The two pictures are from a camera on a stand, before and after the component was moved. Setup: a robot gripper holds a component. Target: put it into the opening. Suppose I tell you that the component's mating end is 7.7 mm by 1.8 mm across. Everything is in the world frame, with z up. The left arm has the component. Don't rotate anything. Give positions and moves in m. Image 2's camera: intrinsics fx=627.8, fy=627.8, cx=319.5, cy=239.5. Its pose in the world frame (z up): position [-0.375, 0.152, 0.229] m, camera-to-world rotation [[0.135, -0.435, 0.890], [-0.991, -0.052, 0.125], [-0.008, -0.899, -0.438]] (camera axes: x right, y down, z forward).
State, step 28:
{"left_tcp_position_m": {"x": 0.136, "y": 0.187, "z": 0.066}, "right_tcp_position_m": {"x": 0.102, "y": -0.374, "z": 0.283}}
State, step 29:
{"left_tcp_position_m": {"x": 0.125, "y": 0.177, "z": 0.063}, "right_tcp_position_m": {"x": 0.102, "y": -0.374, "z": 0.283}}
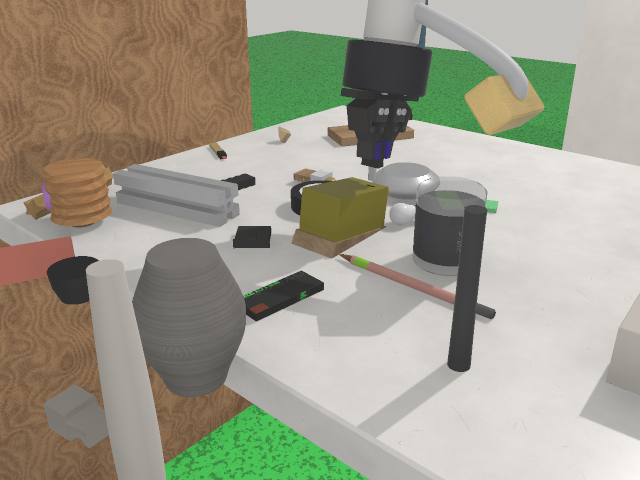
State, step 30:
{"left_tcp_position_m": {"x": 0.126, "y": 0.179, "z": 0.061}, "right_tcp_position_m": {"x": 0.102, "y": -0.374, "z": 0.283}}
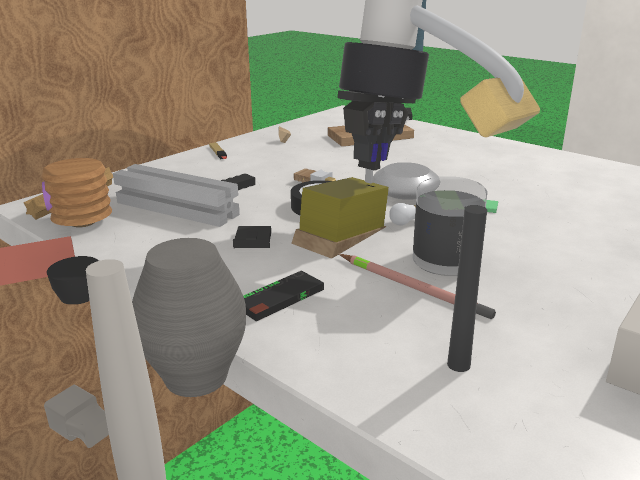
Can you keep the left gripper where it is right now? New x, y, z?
{"x": 0.126, "y": 0.179, "z": 0.061}
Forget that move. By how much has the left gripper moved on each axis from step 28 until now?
{"x": -0.010, "y": -0.008, "z": -0.005}
